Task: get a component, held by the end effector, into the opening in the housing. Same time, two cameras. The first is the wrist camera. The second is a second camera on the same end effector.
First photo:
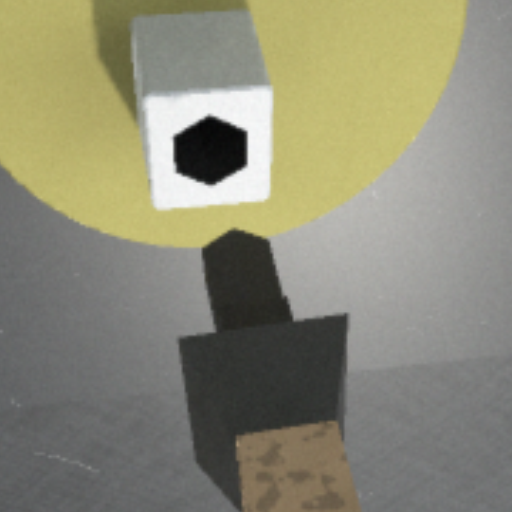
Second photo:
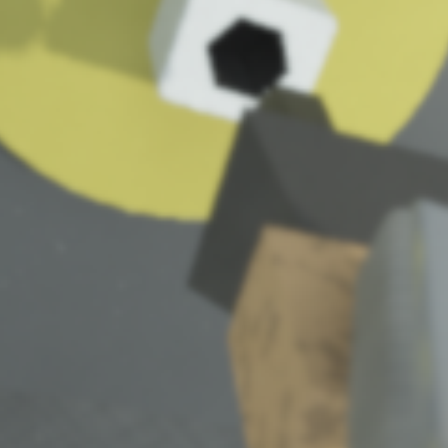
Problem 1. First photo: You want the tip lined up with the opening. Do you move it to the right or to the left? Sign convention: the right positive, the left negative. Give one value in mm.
-0.3

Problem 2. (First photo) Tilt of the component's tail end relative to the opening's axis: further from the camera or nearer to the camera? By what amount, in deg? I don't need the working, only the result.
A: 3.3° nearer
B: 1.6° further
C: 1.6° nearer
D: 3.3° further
C

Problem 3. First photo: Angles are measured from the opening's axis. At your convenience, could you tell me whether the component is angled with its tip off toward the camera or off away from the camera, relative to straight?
Away

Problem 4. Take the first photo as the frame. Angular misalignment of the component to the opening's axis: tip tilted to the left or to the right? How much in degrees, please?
Left, 0.4°

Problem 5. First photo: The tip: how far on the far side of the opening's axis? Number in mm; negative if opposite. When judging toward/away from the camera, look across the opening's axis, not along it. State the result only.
1.7
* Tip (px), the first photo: (235, 257)
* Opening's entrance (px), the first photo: (210, 151)
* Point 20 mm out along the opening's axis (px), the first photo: (231, 246)
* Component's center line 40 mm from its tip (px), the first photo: (288, 482)
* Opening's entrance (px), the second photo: (248, 59)
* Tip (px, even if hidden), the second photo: (287, 122)
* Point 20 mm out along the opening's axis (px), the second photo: (272, 121)
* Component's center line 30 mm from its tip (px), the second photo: (332, 247)
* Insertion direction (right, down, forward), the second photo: [-0.27, -0.57, 0.78]
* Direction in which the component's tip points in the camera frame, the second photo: [-0.25, -0.56, 0.79]
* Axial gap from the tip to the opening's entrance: 20.4 mm
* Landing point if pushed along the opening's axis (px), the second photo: (261, 59)
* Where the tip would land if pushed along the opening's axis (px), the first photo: (214, 161)
